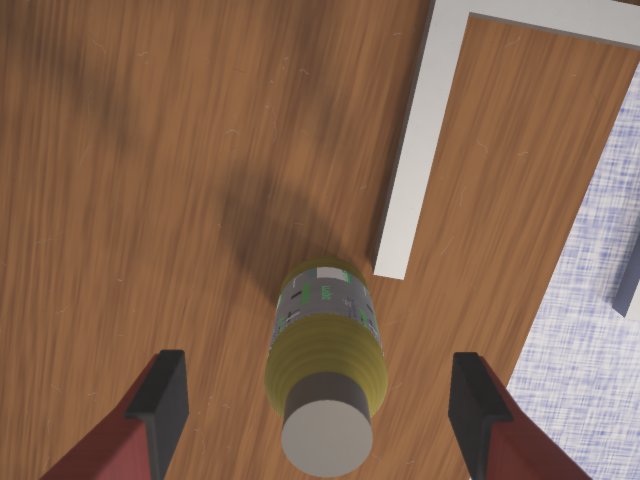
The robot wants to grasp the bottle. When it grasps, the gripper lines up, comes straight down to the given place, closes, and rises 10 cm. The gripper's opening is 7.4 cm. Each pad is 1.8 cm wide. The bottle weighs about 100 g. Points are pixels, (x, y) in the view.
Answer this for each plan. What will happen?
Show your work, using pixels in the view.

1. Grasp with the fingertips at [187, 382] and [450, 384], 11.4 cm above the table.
Way in: clear.
Between the pads: nothing. They close 2.6 cm short of it.
Answer: The fingers miss it, and close on air.
